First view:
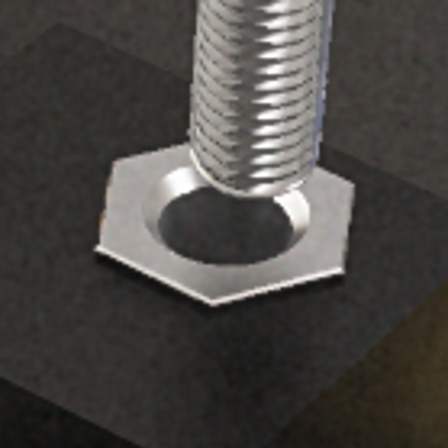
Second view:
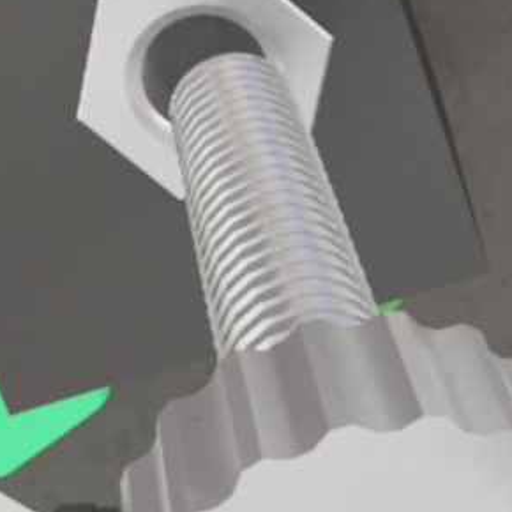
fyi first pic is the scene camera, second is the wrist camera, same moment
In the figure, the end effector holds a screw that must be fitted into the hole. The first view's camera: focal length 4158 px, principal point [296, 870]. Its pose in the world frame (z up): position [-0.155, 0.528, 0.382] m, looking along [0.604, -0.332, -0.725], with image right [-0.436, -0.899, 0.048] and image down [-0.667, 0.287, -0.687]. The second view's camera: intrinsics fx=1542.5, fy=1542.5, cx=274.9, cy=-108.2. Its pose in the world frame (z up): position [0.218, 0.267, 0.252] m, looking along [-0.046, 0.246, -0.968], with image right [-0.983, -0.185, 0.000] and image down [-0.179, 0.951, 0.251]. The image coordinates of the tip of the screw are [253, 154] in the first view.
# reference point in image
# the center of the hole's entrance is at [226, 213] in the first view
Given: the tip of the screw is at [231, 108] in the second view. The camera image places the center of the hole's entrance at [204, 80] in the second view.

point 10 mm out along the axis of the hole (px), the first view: [229, 147]
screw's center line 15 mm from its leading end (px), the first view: [260, 67]
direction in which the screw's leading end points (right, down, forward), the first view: [-0.07, 0.54, 0.84]
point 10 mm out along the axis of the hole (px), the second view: [200, 110]
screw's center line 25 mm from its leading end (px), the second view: [263, 217]
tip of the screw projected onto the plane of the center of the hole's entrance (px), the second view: [234, 74]
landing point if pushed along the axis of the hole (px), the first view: [249, 227]

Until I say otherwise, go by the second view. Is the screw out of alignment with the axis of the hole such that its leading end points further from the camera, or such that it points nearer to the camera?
nearer

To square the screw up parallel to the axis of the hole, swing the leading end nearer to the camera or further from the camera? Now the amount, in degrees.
5 degrees further

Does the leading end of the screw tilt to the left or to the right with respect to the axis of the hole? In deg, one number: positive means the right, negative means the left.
-10

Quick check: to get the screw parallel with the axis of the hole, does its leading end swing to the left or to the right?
right

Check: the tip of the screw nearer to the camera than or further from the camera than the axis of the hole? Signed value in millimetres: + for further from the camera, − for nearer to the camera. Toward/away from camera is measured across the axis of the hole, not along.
-1.1

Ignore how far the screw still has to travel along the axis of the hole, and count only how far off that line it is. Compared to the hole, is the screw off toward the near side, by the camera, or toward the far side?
Toward the near side, 1.1 mm.
